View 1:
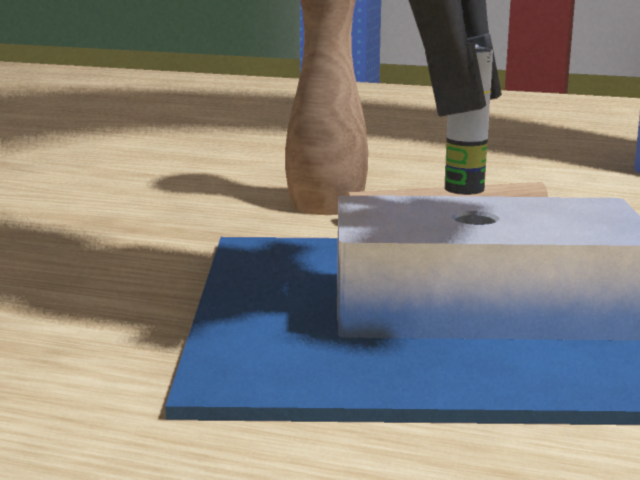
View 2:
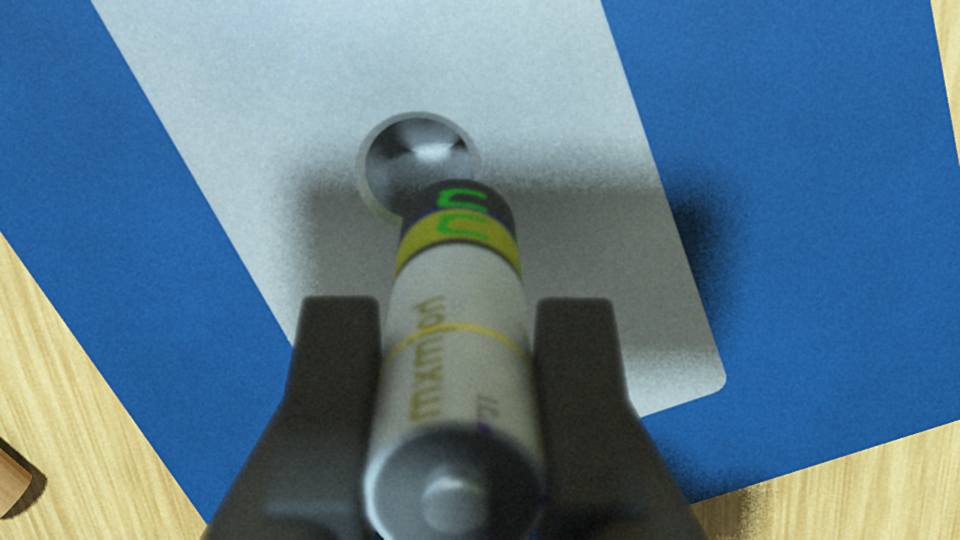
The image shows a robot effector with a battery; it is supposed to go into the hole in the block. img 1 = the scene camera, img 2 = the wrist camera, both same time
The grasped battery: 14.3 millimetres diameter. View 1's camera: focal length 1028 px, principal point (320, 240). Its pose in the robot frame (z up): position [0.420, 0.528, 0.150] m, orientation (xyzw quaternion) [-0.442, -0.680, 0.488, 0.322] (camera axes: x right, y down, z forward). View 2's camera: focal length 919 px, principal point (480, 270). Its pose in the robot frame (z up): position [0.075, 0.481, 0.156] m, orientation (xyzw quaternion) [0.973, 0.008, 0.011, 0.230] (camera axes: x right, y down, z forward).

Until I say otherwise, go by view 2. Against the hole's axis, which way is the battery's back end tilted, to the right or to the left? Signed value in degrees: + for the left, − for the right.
0

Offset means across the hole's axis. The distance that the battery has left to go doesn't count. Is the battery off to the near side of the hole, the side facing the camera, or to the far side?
far

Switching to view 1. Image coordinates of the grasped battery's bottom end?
(464, 190)

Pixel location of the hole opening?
(475, 217)

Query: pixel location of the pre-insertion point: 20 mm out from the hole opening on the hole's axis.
(478, 164)

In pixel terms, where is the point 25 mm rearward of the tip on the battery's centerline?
(467, 120)

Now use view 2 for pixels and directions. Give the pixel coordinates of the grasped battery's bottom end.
(458, 230)

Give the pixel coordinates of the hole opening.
(418, 173)

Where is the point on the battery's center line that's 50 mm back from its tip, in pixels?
(456, 498)

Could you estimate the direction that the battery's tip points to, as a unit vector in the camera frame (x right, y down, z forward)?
[-0.02, -0.45, 0.89]

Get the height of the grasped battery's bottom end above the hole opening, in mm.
11.4 mm

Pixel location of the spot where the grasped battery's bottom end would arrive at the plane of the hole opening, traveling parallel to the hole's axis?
(458, 196)

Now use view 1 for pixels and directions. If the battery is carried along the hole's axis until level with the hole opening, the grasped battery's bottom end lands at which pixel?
(462, 220)
